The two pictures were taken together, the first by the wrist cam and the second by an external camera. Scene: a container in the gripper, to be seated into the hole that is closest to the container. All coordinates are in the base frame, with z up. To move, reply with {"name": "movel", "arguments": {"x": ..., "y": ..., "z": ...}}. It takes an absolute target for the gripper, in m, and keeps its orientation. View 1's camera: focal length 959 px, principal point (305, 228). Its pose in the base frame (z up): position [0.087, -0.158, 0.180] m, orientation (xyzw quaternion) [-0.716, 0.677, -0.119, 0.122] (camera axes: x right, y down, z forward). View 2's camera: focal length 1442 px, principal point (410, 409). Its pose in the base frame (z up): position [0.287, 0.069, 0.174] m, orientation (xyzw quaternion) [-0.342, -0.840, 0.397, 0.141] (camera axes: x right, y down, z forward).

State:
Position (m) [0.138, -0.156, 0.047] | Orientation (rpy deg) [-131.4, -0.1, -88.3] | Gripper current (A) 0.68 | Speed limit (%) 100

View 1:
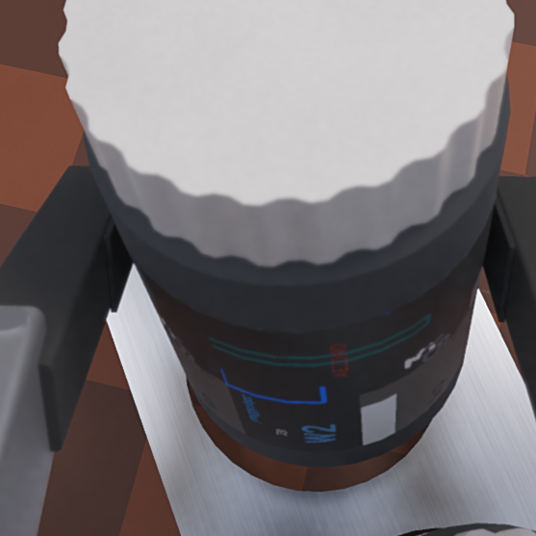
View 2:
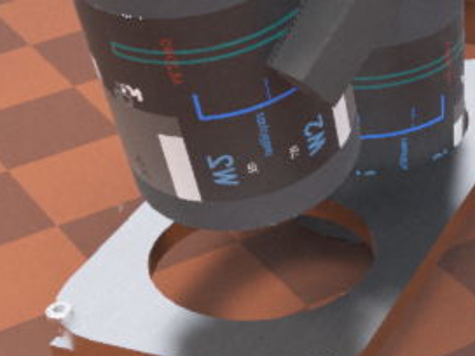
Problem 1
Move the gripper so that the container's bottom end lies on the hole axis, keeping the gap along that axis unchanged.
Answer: {"name": "movel", "arguments": {"x": 0.138, "y": -0.155, "z": 0.047}}

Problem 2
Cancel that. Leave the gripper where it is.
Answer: {"name": "movel", "arguments": {"x": 0.138, "y": -0.156, "z": 0.047}}
